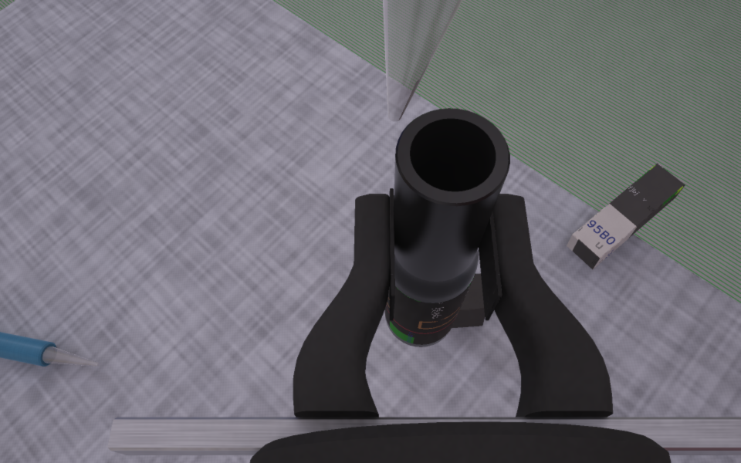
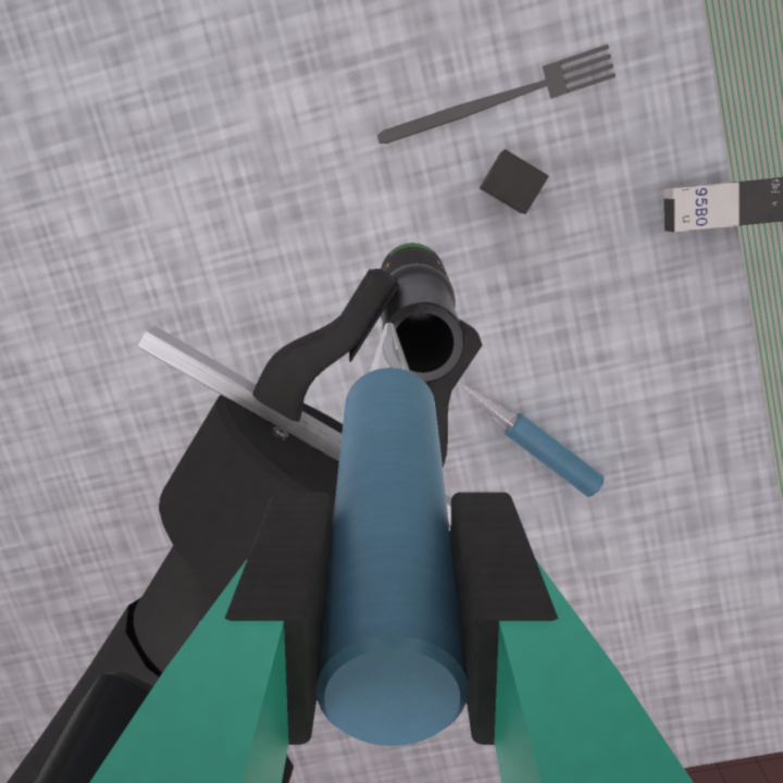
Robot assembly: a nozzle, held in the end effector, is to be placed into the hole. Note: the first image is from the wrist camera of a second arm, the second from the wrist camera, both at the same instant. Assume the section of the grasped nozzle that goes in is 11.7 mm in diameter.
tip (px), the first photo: (394,115)
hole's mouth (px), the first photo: (452,153)
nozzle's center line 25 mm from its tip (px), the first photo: (416,17)
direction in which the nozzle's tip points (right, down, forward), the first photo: [-0.08, 0.29, 0.95]
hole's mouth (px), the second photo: (423,343)
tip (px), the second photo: (389,327)
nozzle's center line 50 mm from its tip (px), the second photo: (390,433)
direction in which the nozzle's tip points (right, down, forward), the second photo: [-0.01, -0.46, 0.89]
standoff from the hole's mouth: 10.4 mm
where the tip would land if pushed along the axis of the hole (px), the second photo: (389,317)
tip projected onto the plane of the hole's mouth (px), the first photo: (393,149)
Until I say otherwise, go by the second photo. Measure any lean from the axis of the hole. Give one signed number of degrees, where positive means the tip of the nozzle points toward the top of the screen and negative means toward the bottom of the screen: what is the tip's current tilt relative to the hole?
9
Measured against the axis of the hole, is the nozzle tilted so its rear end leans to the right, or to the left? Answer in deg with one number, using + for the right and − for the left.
0
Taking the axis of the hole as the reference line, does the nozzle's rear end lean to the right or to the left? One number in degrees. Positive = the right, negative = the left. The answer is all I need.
0
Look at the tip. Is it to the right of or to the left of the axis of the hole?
left
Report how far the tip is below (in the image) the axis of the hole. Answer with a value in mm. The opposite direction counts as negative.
-6.6
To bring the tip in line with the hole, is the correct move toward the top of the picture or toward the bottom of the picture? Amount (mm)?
down, 6.6 mm
